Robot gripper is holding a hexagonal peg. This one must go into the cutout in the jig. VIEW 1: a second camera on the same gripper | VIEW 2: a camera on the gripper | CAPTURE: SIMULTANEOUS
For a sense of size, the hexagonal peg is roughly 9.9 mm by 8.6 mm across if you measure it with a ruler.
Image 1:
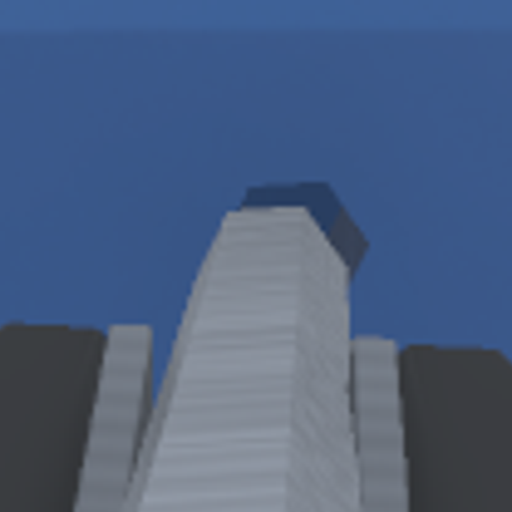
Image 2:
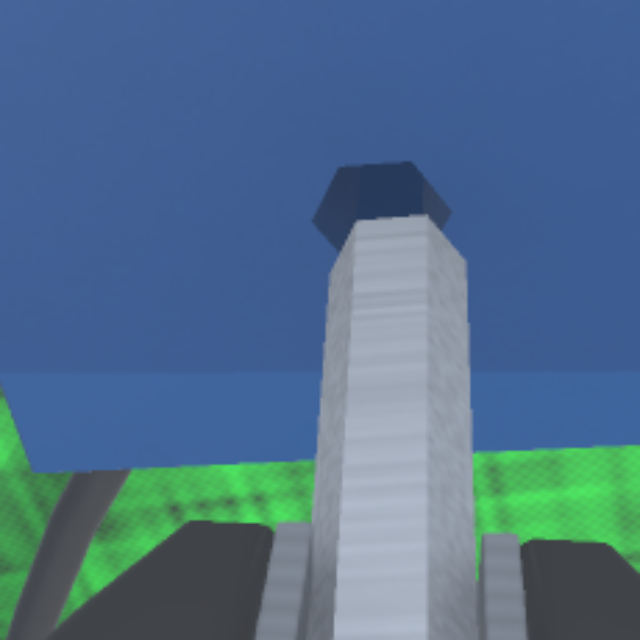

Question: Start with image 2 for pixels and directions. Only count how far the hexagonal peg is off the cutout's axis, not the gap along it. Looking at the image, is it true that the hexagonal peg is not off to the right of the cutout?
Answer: No
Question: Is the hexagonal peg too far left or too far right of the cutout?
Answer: right
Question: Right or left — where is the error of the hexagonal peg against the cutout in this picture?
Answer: Right
